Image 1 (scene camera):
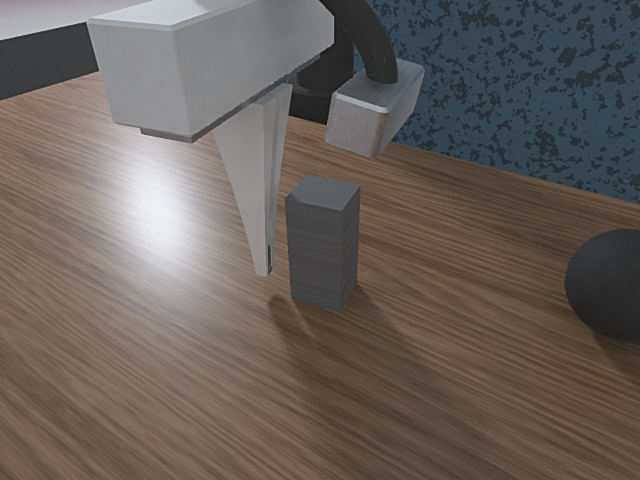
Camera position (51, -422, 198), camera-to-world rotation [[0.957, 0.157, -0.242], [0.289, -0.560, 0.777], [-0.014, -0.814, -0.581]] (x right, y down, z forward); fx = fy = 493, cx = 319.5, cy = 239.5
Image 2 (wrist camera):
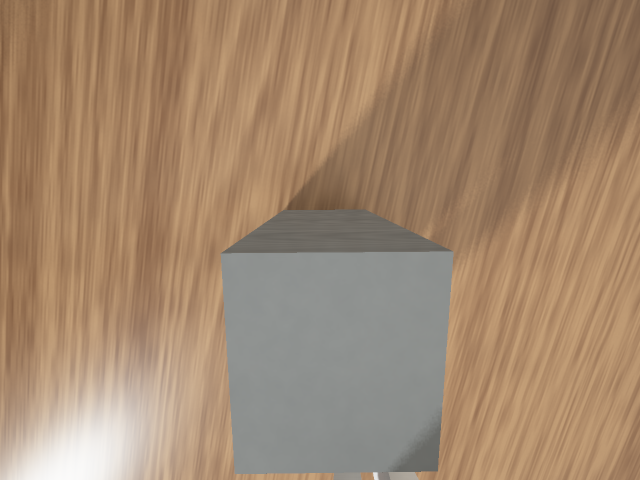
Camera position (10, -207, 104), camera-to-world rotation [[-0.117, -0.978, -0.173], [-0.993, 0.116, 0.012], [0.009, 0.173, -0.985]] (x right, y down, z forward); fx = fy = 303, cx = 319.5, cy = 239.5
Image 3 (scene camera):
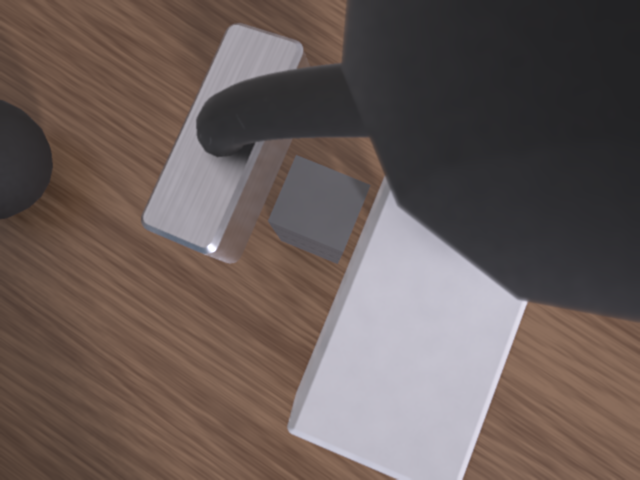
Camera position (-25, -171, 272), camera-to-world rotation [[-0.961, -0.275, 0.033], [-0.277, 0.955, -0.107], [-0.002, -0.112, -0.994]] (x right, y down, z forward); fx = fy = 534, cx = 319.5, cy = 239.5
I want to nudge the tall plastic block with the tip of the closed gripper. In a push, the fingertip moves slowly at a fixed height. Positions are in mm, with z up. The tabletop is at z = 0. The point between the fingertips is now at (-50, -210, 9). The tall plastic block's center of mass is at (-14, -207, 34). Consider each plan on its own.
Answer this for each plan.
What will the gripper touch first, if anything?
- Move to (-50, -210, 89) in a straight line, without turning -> Nothing
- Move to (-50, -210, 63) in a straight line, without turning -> Nothing
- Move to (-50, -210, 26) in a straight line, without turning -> Nothing
